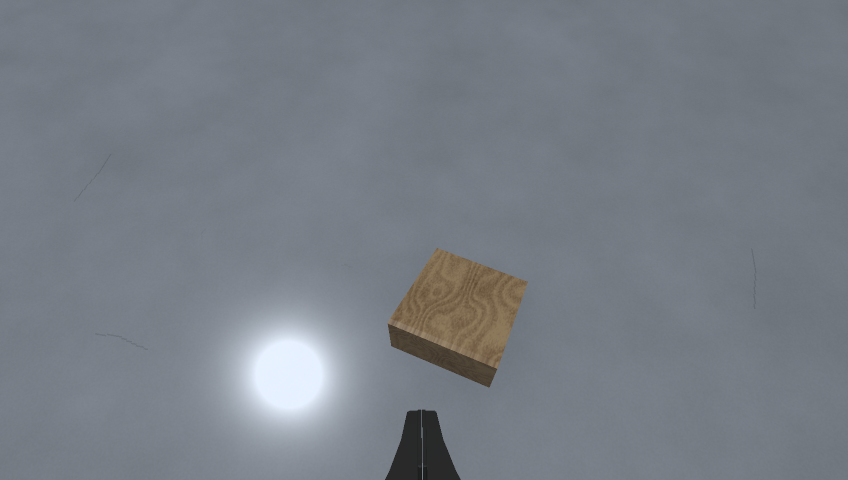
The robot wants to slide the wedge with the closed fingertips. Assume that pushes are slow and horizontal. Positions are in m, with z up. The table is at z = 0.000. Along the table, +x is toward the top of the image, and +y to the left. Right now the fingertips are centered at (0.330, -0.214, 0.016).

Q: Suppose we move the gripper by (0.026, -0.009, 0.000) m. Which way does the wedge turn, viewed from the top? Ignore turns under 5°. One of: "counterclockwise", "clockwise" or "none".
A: none
